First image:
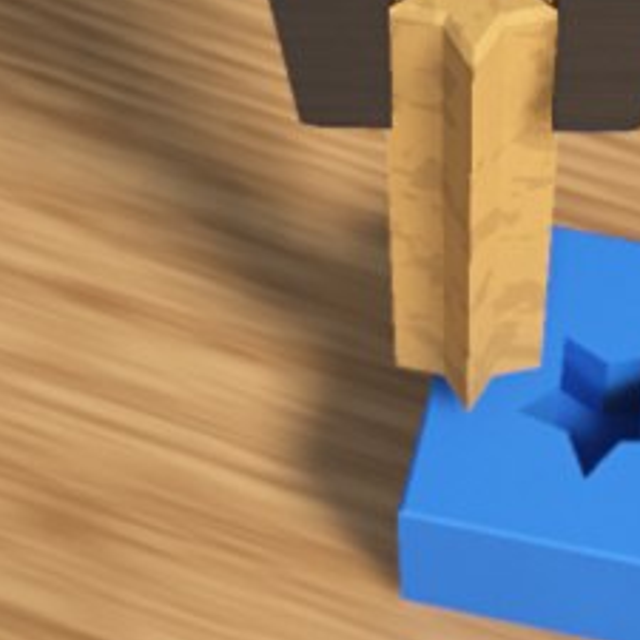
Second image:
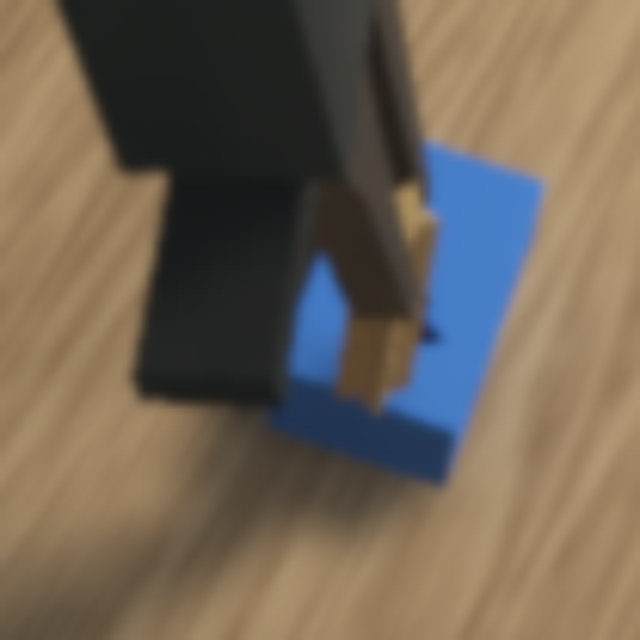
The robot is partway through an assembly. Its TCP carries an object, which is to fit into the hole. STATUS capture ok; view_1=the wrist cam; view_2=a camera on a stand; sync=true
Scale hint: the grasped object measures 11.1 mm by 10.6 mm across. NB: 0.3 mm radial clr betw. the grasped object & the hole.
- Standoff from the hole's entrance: 0.001 m
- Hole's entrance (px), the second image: (404, 326)
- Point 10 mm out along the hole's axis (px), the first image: (608, 343)
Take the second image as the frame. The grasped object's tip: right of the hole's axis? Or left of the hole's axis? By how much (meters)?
0.004 m left
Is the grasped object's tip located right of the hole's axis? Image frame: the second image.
No
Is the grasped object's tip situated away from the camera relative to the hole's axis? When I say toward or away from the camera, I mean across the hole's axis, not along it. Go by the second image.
No
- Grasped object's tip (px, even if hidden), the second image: (369, 381)
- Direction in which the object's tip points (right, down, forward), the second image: [-0.05, 0.65, 0.76]
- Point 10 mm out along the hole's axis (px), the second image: (410, 292)
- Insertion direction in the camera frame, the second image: [-0.04, 0.65, 0.76]
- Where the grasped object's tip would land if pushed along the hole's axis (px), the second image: (368, 386)
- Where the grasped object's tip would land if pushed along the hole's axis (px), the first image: (468, 357)
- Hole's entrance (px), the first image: (600, 403)
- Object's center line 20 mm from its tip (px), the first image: (470, 216)
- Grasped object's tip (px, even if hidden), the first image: (468, 348)
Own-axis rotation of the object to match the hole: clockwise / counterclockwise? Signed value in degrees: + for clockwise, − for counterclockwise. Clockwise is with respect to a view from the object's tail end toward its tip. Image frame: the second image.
+12
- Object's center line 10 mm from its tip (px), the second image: (375, 347)
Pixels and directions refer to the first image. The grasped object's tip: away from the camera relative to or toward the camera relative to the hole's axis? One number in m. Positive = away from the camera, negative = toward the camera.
+0.003
